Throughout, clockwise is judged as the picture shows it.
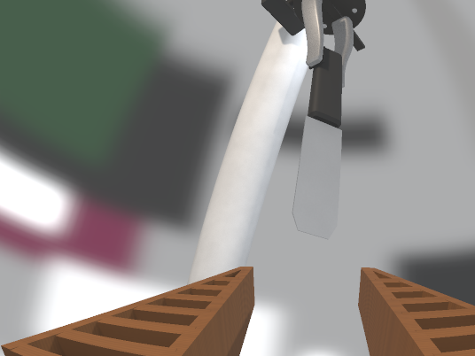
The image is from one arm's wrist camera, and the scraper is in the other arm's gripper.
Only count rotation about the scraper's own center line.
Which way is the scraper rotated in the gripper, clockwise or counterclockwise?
counterclockwise
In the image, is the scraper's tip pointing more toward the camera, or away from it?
toward
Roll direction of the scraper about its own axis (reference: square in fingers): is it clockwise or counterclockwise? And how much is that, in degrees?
29° counterclockwise
